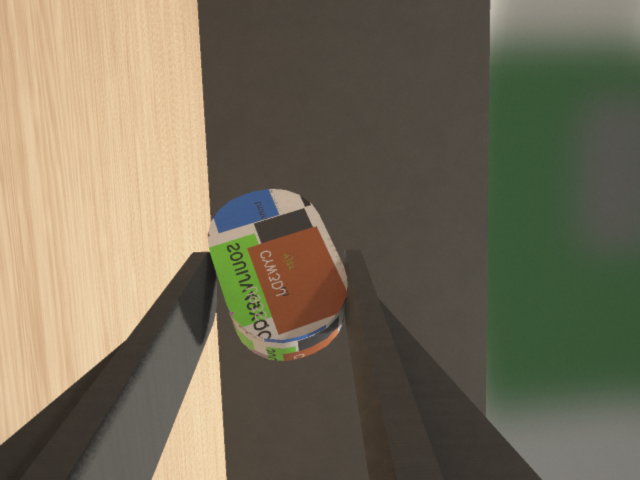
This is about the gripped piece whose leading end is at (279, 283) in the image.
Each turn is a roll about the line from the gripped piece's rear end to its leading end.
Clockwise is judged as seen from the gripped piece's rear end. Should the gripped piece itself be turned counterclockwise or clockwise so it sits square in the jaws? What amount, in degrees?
clockwise, 20 degrees
